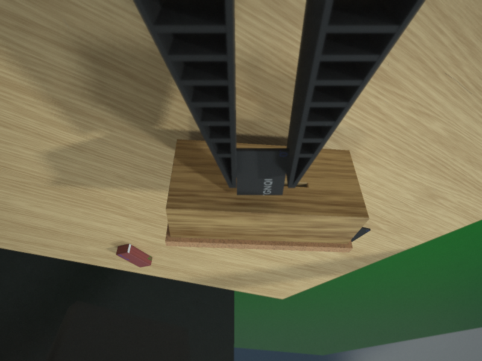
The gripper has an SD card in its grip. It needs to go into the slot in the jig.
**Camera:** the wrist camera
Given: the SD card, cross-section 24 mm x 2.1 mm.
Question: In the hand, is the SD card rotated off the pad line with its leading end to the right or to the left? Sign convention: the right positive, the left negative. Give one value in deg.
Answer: 0.0
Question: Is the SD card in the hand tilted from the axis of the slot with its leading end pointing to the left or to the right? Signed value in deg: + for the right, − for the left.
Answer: 7.0
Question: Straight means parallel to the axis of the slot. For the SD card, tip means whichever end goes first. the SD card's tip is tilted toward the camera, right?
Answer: yes
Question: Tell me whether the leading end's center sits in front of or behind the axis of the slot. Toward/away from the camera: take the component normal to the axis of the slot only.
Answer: in front
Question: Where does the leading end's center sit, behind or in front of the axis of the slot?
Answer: in front
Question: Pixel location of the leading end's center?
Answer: (259,193)
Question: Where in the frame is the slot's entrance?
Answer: (286,183)
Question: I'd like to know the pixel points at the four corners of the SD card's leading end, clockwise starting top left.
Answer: (236,192), (282,192), (282,195), (236,195)
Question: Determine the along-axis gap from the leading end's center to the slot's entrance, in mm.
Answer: 3.5 mm
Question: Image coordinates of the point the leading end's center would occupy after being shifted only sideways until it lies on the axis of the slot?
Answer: (287,180)
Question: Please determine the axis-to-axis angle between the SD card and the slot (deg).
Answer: 7.5 deg
